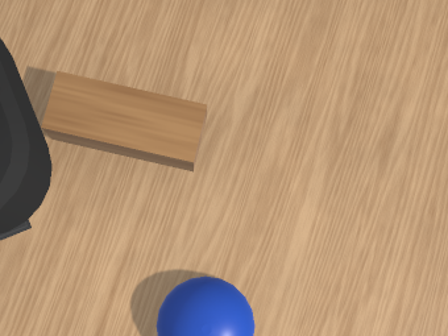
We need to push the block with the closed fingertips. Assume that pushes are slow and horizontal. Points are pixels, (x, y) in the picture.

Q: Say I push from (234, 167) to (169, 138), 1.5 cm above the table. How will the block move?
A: It slides along with almost no turn.
